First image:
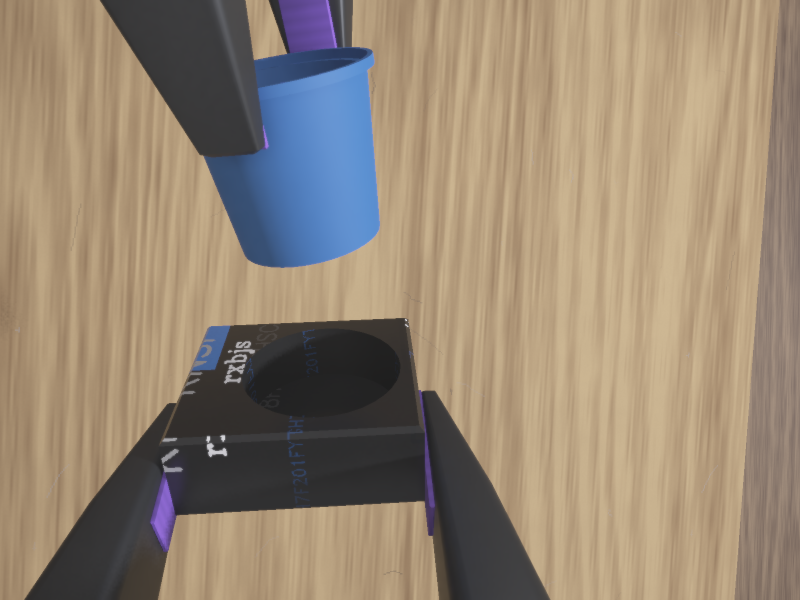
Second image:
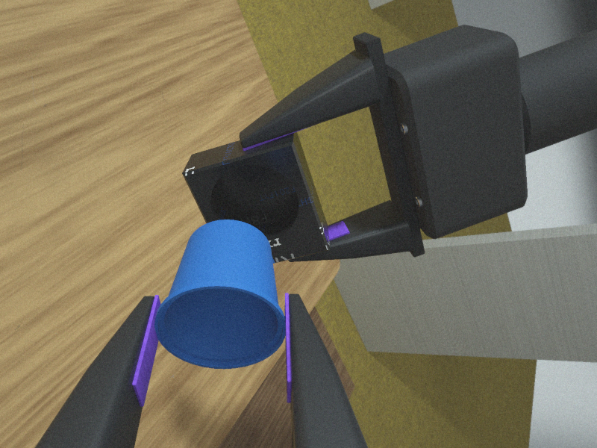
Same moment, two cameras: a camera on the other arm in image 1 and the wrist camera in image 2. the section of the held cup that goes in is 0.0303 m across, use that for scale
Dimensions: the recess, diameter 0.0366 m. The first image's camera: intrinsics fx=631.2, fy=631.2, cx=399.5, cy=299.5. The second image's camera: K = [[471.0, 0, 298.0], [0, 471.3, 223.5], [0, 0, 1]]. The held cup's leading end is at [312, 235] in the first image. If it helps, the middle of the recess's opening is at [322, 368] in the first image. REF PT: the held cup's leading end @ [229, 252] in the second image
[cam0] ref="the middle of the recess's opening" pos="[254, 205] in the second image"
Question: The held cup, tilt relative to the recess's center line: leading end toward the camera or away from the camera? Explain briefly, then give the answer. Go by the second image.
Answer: Leading end at [229, 252]
30 mm back along its center line: [222, 317]
If it were straight, that would be at [215, 308]
The difference has a component of 7.7 px away from the camera
At about 2.39 px/mm, that's 7.7 / 2.39 = 3.2 mm
Its tail end leans asin(3.2 / 30) = 6° that way, so its leading end points toward the camera
Answer: toward

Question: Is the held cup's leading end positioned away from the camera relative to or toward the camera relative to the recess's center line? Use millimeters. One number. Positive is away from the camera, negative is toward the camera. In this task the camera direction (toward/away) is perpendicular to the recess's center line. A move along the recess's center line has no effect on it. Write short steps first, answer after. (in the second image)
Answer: The second image: leading end at [229, 252], recess at [254, 205]
The first image: leading end at [312, 235], recess at [322, 368]
Let g be the gap along the axis, d the offset away from the second image's camera, and s the offset to the right in the second image
s ≈ -5.6 mm
In the second image it looks 18.4 mm out along the axis: 0.5 g + 0.86 d + 0.02 s = 18.4
In the first image it looks 29.1 mm out along the axis: 0.83 g + 0.33 d - 0.44 s = 29.1
Solving: g = 30.6 mm, d = 3.7 mm
Answer: 3.7

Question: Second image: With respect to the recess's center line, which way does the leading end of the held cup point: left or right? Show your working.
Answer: Leading end at [229, 252]
30 mm back along its center line: [222, 317]
If it were straight, that would be at [215, 308]
The difference has a component of 8.6 px right
At about 3.25 px/mm, that's 8.6 / 3.25 = 2.6 mm
Its tail end leans asin(2.6 / 30) = 5° that way, so its leading end points left
Answer: left
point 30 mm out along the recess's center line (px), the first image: [311, 249]
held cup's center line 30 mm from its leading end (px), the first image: [278, 97]
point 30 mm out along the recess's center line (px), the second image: [246, 246]
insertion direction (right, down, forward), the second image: [0.02, -0.53, 0.85]
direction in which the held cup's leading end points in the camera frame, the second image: [-0.04, -0.63, 0.78]
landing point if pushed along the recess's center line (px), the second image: [239, 210]
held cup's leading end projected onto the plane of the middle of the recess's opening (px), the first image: [322, 352]
